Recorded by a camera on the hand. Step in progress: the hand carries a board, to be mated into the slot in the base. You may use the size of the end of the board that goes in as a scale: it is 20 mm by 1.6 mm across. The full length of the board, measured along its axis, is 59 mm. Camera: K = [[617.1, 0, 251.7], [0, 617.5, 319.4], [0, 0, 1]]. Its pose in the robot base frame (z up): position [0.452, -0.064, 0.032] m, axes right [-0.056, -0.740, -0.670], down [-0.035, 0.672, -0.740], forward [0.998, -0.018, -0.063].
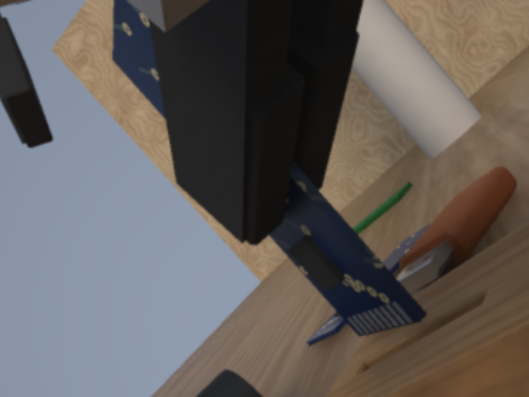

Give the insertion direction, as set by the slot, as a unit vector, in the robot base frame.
[0.00, 0.00, -1.00]
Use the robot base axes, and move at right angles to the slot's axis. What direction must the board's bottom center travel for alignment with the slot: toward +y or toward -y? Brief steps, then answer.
Move to the right ≈ 1.9 mm, along [-0.19, -0.98, 0.00]
Move away from the viewer ≈ -6.4 mm, along [0.98, -0.19, 0.00]
y: 1.9 × -0.98 + -6.4 × -0.19 = -0.6 mm
Answer: -y
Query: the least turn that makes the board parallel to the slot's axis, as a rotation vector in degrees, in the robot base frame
[0, 0, 0]
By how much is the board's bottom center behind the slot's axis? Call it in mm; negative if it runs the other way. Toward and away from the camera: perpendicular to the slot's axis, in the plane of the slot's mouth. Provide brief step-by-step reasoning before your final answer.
Bottom at (390, 327), slot at (416, 335)
Gap along the axis ≈ 1.8 mm
Pushed straight in, it lands at (398, 336)
Its miss has a component of 11.2 px away from the viewer
Scale that way ≈ 1.74 px/mm
Offset = 11.2 / 1.74 = 6.4 mm
Answer: 6.4
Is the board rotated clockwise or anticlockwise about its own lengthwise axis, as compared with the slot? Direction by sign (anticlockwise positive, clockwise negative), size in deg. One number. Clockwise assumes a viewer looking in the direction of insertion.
-32
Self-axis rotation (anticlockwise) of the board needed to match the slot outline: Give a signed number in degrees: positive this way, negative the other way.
32
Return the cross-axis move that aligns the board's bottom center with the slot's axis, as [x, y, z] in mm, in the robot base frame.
[-6.7, -0.7, 0.0]
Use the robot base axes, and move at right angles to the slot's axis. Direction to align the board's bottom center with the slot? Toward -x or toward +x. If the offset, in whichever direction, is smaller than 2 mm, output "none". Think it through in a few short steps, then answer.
Move to the right ≈ 1.9 mm, along [-0.19, -0.98, 0.00]
Move away from the viewer ≈ -6.4 mm, along [0.98, -0.19, 0.00]
x: 1.9 × -0.19 + -6.4 × 0.98 = -6.6 mm
Answer: -x
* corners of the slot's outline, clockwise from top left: (364, 361), (486, 290), (479, 304), (355, 375)
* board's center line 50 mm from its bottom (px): (159, 66)
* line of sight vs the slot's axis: 75°
